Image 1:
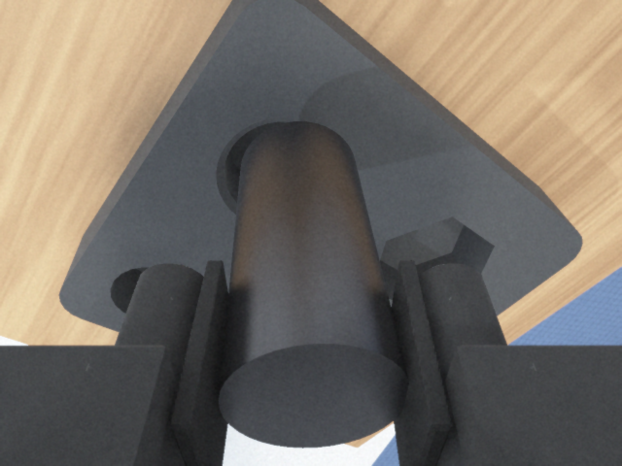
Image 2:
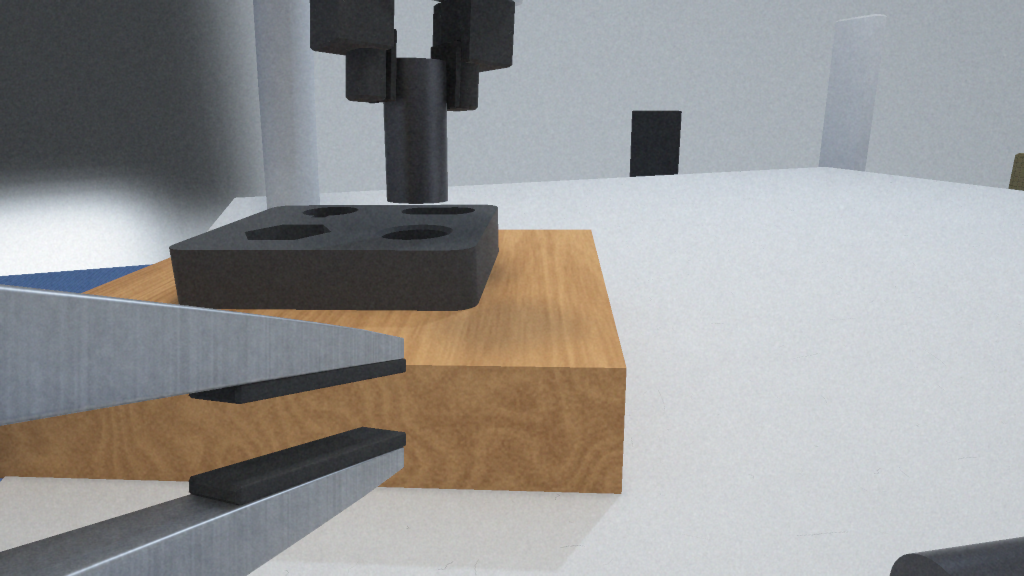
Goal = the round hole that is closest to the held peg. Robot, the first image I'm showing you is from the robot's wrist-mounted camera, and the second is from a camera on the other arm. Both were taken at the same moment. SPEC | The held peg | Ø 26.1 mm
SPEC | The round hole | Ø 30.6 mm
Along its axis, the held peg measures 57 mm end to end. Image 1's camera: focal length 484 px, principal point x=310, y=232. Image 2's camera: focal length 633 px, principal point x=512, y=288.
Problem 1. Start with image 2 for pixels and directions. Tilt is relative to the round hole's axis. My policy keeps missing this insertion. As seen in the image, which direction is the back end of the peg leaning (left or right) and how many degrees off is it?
Right, 2 degrees
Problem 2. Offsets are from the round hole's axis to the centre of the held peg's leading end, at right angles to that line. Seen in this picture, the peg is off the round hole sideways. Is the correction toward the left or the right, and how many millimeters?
Toward the left, 1.9 mm
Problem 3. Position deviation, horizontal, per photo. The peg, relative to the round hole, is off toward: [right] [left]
Right
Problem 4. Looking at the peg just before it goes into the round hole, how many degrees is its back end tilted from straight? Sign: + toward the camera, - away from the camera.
-2°
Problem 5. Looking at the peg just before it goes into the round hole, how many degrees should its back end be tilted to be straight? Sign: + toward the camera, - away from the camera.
+2°
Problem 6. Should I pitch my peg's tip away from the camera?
Yes.
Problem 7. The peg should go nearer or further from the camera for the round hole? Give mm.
Further, 11.2 mm.
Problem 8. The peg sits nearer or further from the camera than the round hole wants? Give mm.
Nearer, 11.2 mm.
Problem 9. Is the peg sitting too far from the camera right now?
No
